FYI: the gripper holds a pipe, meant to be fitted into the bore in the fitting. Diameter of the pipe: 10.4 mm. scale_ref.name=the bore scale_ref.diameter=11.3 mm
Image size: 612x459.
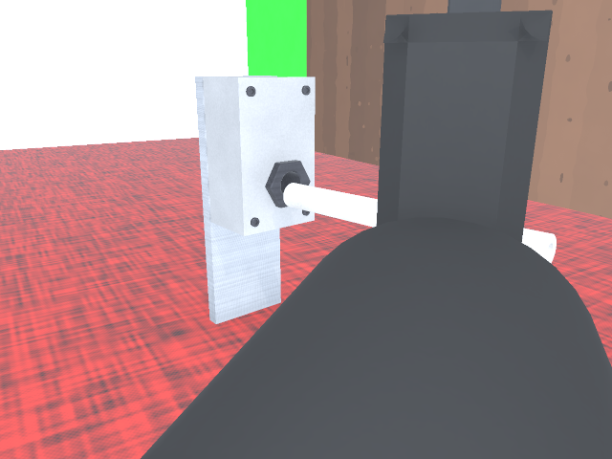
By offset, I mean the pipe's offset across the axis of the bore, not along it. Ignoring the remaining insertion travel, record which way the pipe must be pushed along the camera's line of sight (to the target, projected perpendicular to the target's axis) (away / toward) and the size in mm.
Away, 4.3 mm
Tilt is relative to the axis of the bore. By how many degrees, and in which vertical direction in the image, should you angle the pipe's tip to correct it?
2.3° up
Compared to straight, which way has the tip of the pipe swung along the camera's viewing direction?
Toward the camera
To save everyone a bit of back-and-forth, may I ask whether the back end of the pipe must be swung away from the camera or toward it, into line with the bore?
Toward
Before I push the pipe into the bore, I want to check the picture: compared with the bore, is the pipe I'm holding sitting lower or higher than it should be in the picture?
lower
